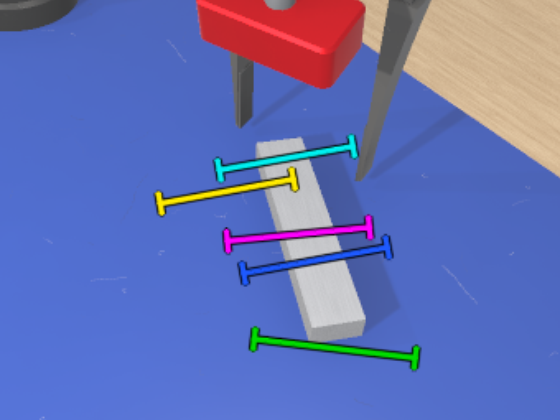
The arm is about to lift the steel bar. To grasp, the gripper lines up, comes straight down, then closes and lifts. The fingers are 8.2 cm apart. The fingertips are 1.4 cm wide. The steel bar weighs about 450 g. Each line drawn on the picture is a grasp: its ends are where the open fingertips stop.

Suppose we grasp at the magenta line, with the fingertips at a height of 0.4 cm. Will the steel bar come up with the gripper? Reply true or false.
true
